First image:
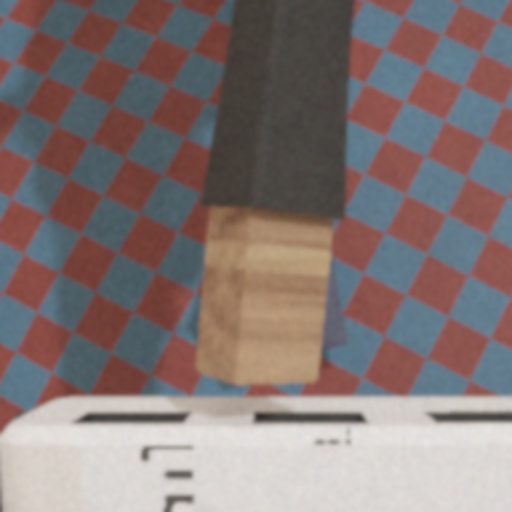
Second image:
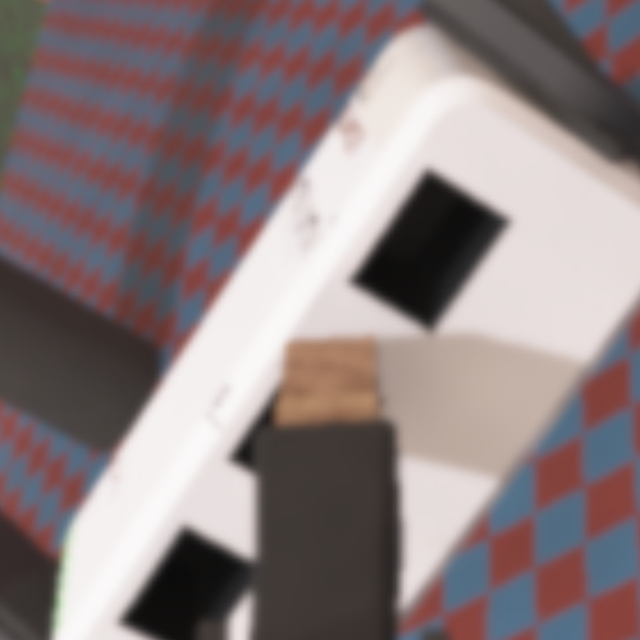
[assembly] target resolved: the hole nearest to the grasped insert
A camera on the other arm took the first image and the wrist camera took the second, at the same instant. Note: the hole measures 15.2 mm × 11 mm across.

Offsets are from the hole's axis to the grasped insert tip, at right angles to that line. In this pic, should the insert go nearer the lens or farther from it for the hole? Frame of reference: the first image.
Farther
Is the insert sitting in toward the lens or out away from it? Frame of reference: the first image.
in
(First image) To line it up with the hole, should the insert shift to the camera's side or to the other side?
the other side
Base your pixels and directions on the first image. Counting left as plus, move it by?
-7 mm
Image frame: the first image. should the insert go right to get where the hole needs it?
yes
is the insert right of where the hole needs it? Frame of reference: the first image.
no
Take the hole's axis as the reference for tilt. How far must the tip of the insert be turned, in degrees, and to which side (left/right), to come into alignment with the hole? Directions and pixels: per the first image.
5 degrees, right
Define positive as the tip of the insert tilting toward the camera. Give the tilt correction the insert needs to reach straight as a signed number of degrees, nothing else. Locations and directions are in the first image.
3
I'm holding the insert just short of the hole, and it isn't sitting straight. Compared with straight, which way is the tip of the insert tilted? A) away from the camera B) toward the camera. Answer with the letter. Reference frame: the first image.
A
